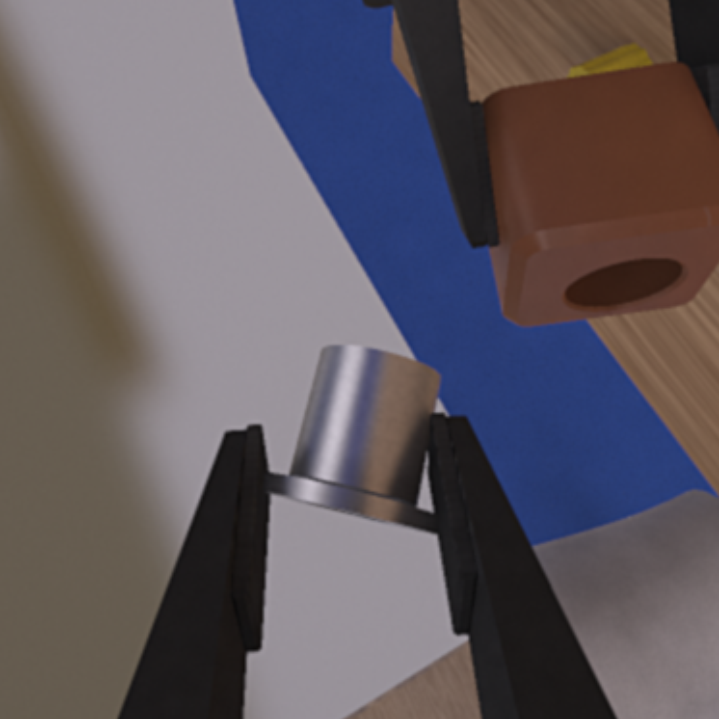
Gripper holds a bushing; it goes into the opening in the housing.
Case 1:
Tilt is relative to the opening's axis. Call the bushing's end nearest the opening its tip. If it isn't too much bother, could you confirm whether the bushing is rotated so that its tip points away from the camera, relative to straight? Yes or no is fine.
No

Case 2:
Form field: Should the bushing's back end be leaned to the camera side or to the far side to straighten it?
The back end should be leaned 1.6° to the camera side.

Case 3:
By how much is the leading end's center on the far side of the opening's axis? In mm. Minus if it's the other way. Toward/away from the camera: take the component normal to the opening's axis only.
-10.0

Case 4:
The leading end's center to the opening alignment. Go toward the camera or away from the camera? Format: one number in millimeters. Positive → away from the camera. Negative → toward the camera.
10.0

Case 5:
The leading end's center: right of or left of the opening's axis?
Left

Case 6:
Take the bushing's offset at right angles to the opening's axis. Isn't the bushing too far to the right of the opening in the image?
No

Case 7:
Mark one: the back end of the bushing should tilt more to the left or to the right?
right
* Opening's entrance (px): (623, 286)
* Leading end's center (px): (380, 365)
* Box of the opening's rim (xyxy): [565, 260, 683, 310]
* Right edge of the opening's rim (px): (683, 276)
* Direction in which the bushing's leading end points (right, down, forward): [0.22, -0.89, 0.40]
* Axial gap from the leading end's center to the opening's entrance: 8.4 mm
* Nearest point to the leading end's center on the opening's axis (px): (642, 346)
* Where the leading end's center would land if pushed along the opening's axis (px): (373, 303)
